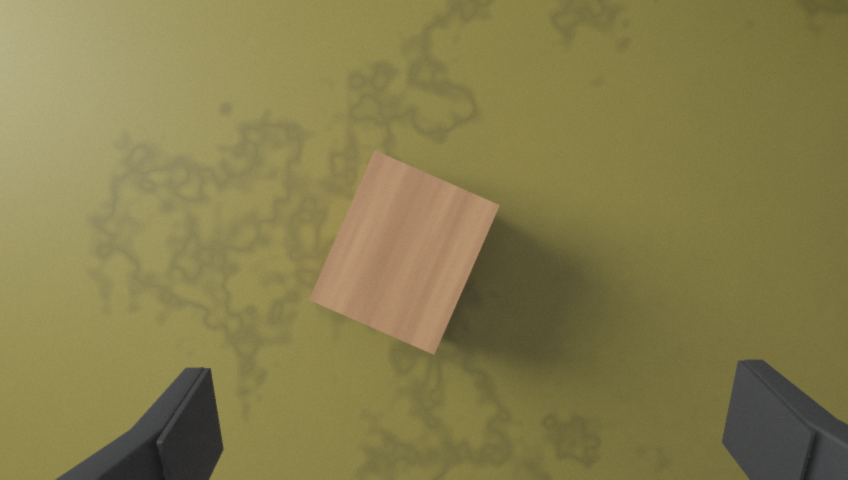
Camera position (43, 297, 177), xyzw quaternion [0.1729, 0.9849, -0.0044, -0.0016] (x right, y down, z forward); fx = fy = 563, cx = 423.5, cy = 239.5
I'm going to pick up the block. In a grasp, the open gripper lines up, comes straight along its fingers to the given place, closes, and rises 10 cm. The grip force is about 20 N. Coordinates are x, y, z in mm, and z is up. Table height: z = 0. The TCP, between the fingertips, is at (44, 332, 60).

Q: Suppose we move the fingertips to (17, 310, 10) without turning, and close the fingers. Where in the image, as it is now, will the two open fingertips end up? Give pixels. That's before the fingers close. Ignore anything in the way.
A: (341, 257) and (697, 252)

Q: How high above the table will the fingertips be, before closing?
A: 10 mm

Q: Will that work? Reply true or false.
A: false
